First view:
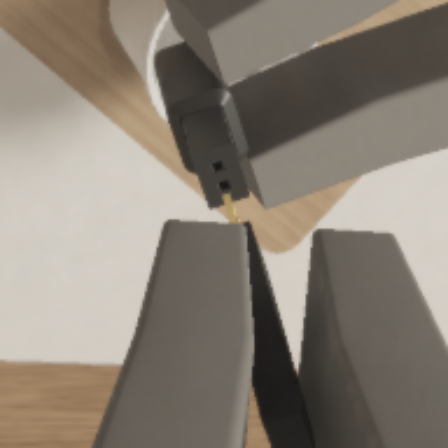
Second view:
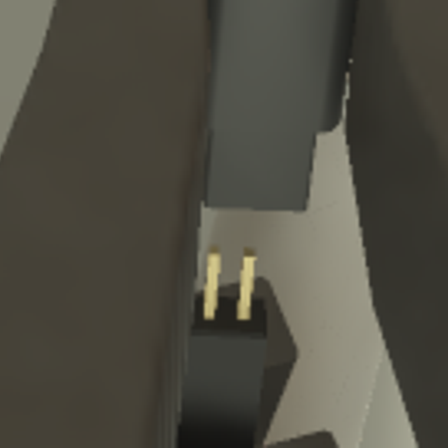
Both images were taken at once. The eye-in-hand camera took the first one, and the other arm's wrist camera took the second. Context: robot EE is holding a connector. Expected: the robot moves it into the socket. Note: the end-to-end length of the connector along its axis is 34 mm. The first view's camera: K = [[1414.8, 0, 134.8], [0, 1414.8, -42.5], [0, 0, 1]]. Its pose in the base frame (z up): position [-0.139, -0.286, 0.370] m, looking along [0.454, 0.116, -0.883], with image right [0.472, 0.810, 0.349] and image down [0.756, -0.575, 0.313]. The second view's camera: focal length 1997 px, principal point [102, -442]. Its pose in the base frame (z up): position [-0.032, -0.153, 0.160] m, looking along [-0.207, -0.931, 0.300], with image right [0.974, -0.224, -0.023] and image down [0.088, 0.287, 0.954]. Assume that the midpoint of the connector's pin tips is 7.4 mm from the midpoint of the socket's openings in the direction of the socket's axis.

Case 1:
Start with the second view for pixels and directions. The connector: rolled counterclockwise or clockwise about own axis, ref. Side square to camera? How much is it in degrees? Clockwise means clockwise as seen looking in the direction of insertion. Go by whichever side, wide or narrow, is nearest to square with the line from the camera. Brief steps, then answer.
Across its tip, its midline runs from [209, 250] to [254, 252]
Square to the camera, that would run from [209, 248] to [254, 254]
So it's rolled about 5° clockwise
Final answer: 5 degrees clockwise

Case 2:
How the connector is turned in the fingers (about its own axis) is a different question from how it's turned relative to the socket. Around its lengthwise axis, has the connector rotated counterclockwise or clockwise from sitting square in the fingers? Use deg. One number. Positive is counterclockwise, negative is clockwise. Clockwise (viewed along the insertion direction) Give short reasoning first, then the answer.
Across its tip, its midline runs from [209, 250] to [254, 252]
Square in the fingers, that would run from [210, 257] to [253, 245]
So it's rolled about 21° counterclockwise
Final answer: 21

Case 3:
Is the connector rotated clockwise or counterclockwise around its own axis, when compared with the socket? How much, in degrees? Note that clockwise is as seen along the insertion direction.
1 degree counterclockwise

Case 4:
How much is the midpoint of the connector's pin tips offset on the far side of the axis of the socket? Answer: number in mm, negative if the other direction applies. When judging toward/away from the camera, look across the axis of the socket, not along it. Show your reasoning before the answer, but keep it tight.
The second view: tip at [232, 251], socket at [253, 182]
The first view: tip at [230, 206], socket at [220, 176]
Let g be the gap along the axis, d the offset away from the second view's camera, and s the offset to the right in the second view
s ≈ -1.0 mm
In the second view it looks 5.0 mm out along the axis: 0.65 g - 0.76 d = 5.0
In the first view it looks 0.0 mm across the axis (right is positive): -0.99 d + 0.15 s = 0.0
Solving: g = 7.5 mm, d = -0.2 mm
Final answer: -0.2
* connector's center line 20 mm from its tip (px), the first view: [262, 330]
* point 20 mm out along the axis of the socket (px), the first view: [254, 288]
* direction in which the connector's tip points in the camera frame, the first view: [-0.09, -0.40, 0.91]
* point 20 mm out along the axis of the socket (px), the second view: [234, 360]
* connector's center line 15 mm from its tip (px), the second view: [219, 376]
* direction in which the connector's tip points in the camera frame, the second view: [0.03, -0.83, -0.55]
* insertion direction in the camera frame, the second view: [0.03, -0.84, -0.54]
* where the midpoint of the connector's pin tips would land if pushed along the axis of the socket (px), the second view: [238, 182]
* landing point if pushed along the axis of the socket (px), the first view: [219, 168]
